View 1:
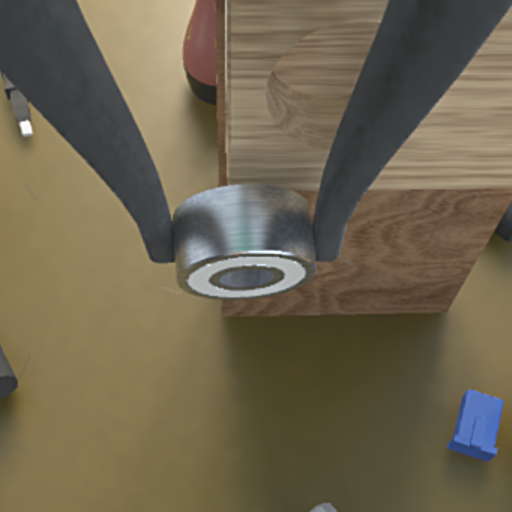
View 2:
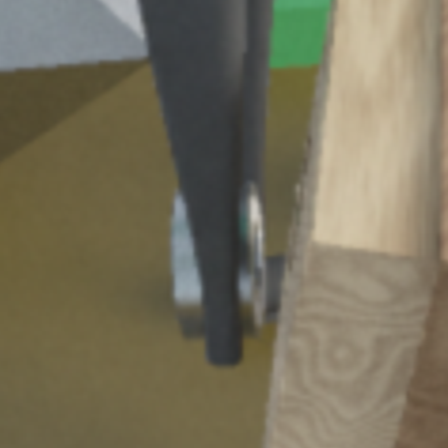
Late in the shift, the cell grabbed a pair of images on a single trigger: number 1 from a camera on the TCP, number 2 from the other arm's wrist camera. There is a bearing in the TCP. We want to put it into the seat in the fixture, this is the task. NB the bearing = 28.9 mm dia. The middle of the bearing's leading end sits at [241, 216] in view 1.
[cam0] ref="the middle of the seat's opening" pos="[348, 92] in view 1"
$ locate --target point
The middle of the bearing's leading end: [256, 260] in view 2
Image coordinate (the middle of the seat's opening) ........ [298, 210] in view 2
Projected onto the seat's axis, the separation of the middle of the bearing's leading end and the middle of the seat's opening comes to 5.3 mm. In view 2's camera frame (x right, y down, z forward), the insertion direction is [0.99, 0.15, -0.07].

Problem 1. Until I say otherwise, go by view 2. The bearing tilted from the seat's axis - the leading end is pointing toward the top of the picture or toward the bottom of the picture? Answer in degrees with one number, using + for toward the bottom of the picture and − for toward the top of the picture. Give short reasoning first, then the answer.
Leading end at [256, 260]
10 mm back along its center line: [203, 262]
If it were straight, that would be at [203, 251]
The difference has a component of 10.6 px toward the bottom of the picture
At about 5.38 px/mm, that's 10.6 / 5.38 = 2.0 mm
Its back end leans asin(2.0 / 10) = 12° that way, so its leading end points toward the top of the picture
Final answer: -12
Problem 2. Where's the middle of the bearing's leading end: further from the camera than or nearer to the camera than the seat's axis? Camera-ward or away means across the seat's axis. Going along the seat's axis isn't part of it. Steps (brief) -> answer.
View 2: leading end at [256, 260], seat at [298, 210]
View 1: leading end at [241, 216], seat at [348, 92]
Let g be the gap along the axis, d the offset away from view 2's camera, and s the offset downward in view 2
s ≈ 9.8 mm
In view 2 it looks 6.2 mm out along the axis: 1.0 g + 0.03 d = 6.2
In view 1 it looks -25.1 mm across the axis (right is positive): -0.9 d + 0.43 s = -25.1
Solving: g = 5.2 mm, d = 32.6 mm
Final answer: further
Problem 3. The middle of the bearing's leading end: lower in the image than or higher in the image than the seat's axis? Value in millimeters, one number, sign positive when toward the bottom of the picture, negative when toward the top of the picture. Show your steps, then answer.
Leading end at [256, 260], seat at [298, 210]
Gap along the axis ≈ 5.3 mm
Pushed straight in, it lands at [285, 265]
Its miss has a component of 55.5 px toward the bottom of the picture
Scale that way ≈ 5.68 px/mm
Offset = 55.5 / 5.68 = 9.8 mm
Final answer: 9.8
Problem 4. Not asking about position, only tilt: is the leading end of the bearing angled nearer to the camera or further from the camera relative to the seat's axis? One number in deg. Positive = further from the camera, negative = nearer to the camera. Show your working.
If it were straight, the bearing would be seen about 90° from end-on
It's seen about 96° from end-on
Its back end leans 96 - 90 = 6° further from the camera, so its leading end points nearer to the camera
Final answer: -6
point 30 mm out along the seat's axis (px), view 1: [366, 232]
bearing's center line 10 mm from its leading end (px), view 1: [245, 261]
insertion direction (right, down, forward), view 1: [-0.04, -0.90, 0.43]
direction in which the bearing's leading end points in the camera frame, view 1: [-0.08, -0.97, 0.22]
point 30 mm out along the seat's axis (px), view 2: [120, 182]
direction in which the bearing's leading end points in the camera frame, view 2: [0.99, -0.06, -0.15]
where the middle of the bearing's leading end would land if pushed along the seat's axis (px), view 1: [240, 195]
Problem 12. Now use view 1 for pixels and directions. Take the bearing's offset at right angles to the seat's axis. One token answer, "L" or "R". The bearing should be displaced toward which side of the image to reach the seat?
R
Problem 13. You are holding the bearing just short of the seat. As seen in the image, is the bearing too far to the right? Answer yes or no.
No
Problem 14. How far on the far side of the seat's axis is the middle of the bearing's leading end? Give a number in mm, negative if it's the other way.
25.7
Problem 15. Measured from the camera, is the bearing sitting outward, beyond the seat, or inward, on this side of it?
Outward
